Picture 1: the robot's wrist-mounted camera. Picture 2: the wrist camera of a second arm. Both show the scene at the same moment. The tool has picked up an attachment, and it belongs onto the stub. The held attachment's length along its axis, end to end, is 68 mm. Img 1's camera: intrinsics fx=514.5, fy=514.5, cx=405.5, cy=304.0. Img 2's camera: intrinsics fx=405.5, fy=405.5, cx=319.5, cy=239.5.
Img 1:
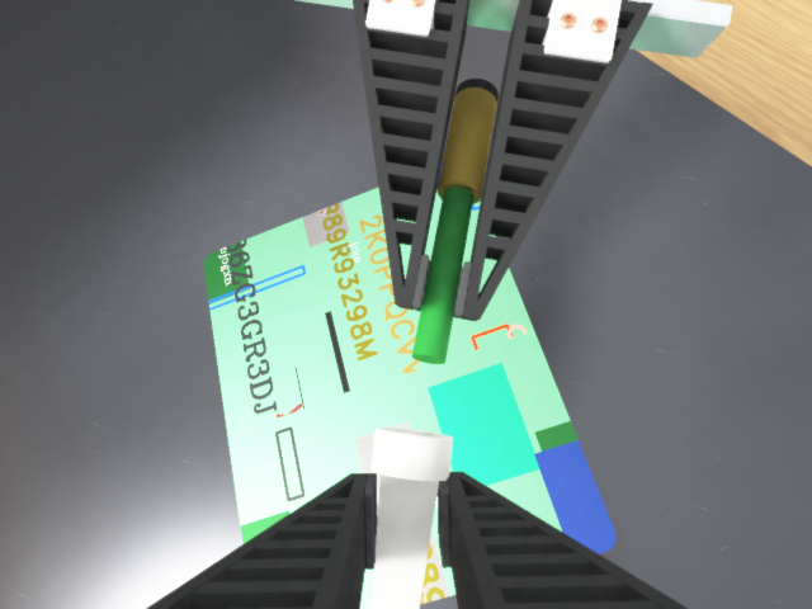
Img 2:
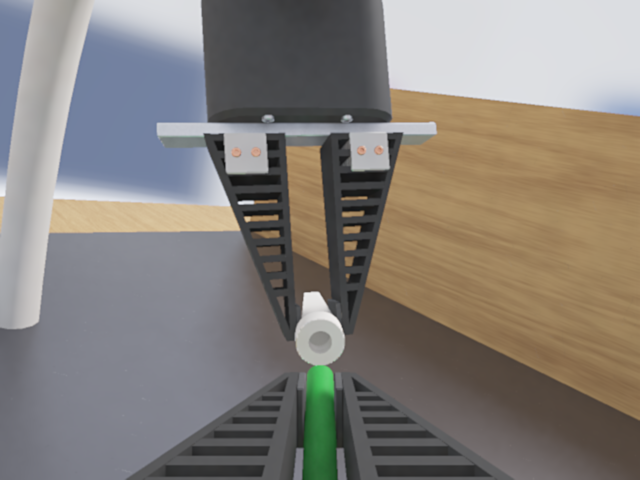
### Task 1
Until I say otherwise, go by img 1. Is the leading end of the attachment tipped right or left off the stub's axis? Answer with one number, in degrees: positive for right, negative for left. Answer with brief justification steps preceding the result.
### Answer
Leading end at (414, 432)
30 mm back along its center line: (400, 556)
If it were straight, that would be at (391, 559)
The difference has a component of 9.0 px right
At about 4.14 px/mm, that's 9.0 / 4.14 = 2.2 mm
Its rear end leans asin(2.2 / 30) = 4° that way, so its leading end points left
=> -4

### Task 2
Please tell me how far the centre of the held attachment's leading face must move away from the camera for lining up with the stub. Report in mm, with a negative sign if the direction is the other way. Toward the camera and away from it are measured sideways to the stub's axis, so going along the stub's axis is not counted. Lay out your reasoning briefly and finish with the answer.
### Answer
Img 1: leading end at (414, 432), stub at (428, 359)
Img 2: leading end at (320, 342), stub at (319, 376)
Let g be the gap along the axis, d the offset away from img 1's camera, and s the offset to the right in img 1
s ≈ -0.2 mm
In img 1 it looks 19.0 mm out along the axis: 0.97 g + 0.23 d = 19.0
In img 2 it looks 12.9 mm out along the axis: 0.57 g - 0.82 d = 12.9
Solving: g = 20.0 mm, d = -1.8 mm
=> 1.8

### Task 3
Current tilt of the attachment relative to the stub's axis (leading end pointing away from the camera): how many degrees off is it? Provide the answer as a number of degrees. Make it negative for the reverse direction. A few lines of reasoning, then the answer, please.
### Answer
If it were straight, the attachment would be seen about 85° from end-on
It's seen about 94° from end-on
Its rear end leans 94 - 85 = 9° away from the camera, so its leading end points towards the camera
=> -9

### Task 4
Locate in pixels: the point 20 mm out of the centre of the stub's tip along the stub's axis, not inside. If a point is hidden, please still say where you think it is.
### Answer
(415, 433)

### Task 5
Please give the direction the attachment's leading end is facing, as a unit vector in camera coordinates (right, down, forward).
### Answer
[0.12, -0.98, 0.17]

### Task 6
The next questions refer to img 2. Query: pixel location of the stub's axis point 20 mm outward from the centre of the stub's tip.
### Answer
(319, 346)

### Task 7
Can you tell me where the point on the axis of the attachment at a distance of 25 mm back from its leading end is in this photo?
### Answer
(316, 322)

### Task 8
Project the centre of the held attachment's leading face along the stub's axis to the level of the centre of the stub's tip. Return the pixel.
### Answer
(320, 371)

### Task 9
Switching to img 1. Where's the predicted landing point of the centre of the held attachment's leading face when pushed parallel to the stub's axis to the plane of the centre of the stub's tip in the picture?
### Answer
(428, 357)
